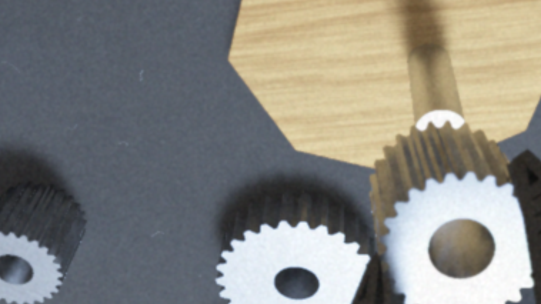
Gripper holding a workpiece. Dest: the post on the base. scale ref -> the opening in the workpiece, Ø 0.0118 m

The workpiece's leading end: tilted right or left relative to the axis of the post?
left

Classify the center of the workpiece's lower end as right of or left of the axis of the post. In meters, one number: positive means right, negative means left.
-0.002

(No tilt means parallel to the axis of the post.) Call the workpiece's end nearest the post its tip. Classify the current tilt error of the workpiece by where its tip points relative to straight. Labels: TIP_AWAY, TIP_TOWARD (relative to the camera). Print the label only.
TIP_AWAY

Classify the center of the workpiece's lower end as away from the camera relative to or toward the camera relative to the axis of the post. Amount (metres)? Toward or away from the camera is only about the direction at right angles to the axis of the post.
0.003 m toward

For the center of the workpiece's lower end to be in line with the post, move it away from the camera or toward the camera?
away

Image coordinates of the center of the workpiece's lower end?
(440, 185)

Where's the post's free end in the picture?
(441, 131)

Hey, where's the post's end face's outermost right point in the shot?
(466, 128)

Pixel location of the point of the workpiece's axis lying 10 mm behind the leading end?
(450, 216)

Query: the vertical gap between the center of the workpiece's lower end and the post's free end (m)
0.019

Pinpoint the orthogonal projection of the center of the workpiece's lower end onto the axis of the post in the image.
(452, 194)

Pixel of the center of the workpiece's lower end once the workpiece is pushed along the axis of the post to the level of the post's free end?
(430, 123)
